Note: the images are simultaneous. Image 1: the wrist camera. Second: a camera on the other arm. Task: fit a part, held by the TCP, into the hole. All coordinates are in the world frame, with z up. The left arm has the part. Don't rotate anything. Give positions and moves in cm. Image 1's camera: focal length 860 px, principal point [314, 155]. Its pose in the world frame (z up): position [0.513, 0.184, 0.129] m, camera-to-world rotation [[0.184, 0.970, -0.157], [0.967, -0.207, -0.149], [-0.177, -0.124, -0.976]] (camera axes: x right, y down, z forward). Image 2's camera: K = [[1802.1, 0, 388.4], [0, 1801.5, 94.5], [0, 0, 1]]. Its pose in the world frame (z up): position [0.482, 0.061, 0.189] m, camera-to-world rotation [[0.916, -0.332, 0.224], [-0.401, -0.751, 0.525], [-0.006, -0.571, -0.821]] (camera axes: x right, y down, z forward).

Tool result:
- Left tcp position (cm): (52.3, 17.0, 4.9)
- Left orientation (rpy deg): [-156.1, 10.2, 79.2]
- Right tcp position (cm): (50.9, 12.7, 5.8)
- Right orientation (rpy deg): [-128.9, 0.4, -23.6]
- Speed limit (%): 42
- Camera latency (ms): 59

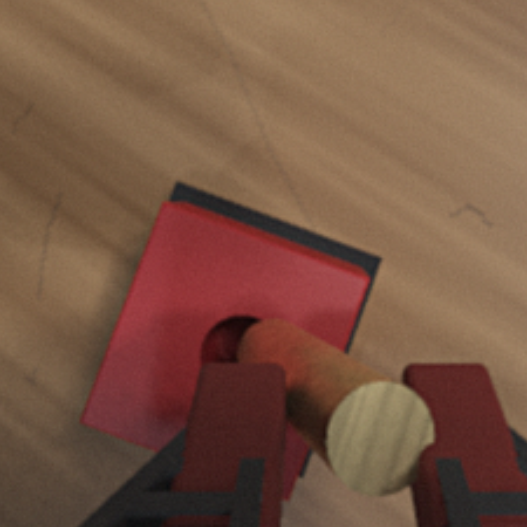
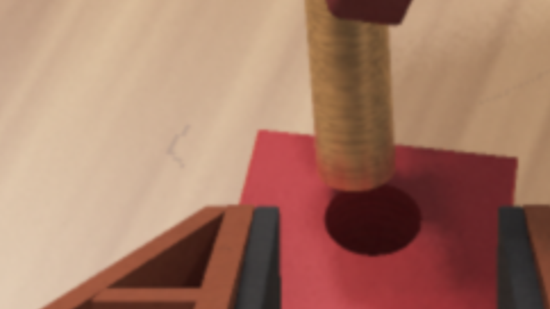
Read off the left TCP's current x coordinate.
52.3

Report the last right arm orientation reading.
[-128.9, 0.4, -23.6]
